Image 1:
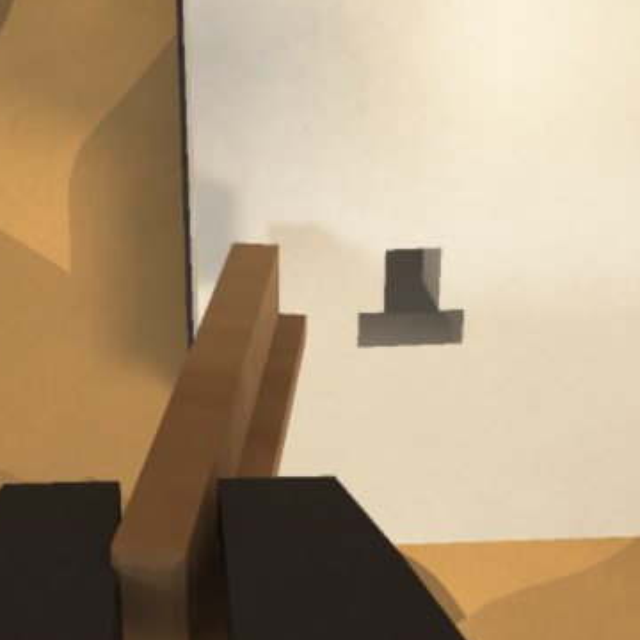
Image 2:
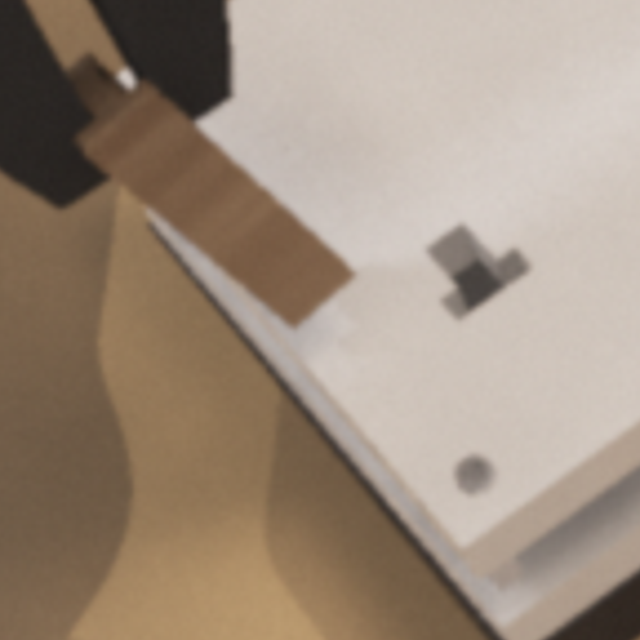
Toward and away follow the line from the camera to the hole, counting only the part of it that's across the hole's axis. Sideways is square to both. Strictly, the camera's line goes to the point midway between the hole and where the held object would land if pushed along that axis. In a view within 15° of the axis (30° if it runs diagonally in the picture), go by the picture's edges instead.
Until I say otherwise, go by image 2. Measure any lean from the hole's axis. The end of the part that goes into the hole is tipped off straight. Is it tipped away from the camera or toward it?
away

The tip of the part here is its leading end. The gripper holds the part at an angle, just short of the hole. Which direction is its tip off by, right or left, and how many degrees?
Right, 12 degrees

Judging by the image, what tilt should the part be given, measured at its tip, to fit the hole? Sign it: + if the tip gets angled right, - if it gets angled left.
-12°

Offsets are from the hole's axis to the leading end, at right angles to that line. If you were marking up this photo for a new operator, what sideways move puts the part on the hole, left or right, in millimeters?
Right, 14.9 mm
